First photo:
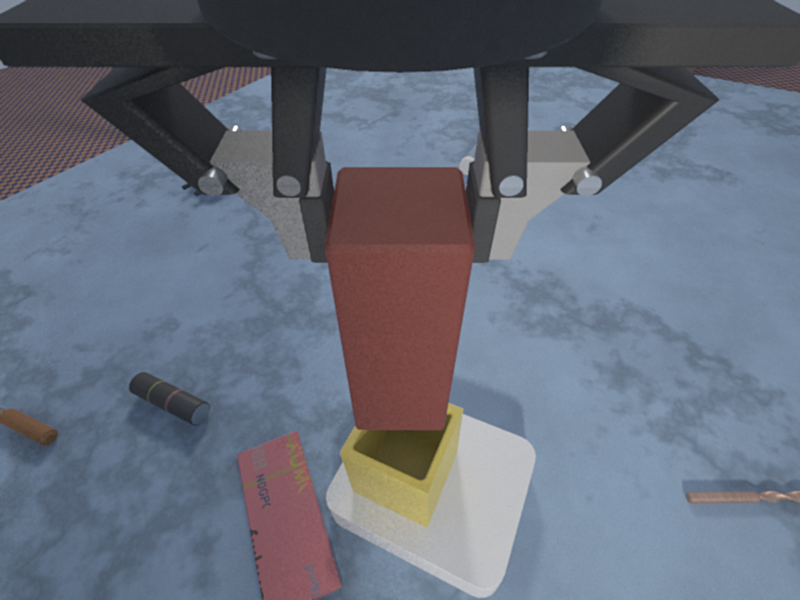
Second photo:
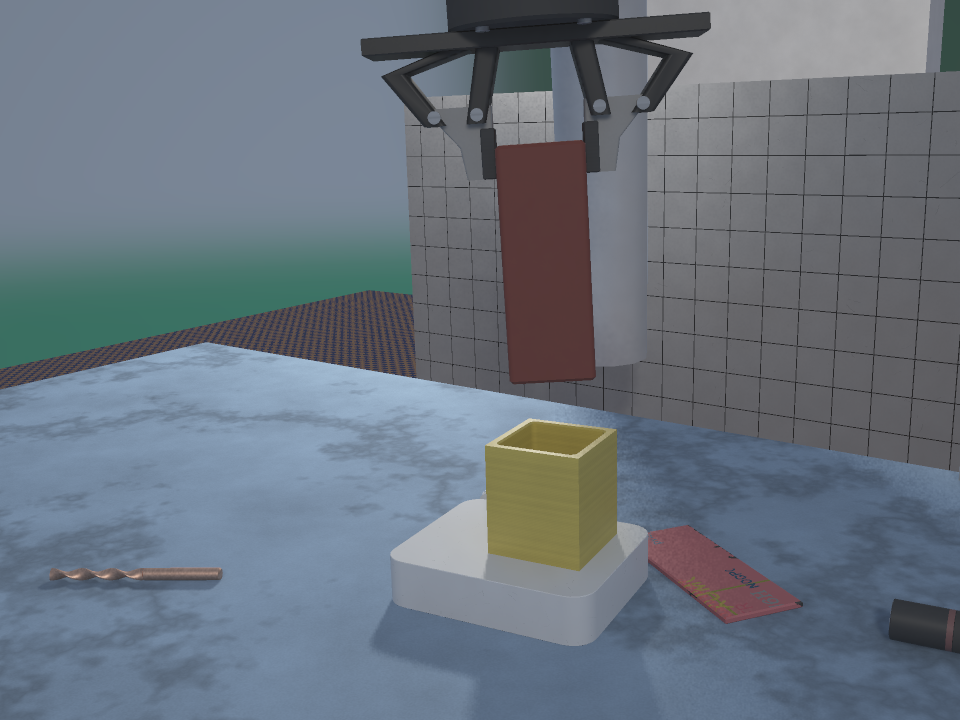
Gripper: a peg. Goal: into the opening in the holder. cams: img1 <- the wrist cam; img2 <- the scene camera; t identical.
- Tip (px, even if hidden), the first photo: (399, 391)
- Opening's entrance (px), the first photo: (403, 429)
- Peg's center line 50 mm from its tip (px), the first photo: (399, 303)
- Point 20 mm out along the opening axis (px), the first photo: (401, 405)
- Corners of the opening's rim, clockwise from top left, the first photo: (386, 385), (453, 412), (423, 481), (350, 448)
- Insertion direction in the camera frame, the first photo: [0.04, 0.68, 0.73]
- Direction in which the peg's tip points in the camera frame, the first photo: [0.00, 0.66, 0.75]
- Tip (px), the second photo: (552, 373)
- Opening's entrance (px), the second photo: (552, 437)
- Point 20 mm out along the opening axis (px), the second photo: (551, 387)
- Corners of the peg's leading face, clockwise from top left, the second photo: (514, 366), (589, 362), (593, 380), (512, 384)
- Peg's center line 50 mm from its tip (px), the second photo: (545, 240)
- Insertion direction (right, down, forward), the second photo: [0.03, 0.97, 0.23]
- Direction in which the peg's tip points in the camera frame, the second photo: [0.07, 0.98, 0.21]
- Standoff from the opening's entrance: 26.0 mm
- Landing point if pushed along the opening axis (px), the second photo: (553, 439)
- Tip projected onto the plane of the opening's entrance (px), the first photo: (402, 424)
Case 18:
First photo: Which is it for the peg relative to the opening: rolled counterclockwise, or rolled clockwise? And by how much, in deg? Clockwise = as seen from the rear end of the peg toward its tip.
Counterclockwise, 25 degrees
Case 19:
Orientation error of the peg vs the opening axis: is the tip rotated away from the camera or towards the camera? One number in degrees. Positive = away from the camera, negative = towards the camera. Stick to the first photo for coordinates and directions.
1
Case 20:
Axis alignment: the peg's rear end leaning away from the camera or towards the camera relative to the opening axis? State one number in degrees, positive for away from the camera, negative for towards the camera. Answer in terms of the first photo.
-1
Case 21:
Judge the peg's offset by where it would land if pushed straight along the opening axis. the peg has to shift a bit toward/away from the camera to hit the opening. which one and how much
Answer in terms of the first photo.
toward, 2.5 mm
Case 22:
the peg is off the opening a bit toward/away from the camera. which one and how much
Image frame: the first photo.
away, 2.5 mm
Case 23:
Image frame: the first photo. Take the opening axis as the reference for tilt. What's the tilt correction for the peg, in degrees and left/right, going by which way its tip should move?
2° right
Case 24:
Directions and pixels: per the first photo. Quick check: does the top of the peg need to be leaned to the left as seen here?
Yes.
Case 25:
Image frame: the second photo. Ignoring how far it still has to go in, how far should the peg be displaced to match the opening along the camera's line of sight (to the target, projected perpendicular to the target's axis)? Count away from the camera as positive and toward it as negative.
+2.5 mm
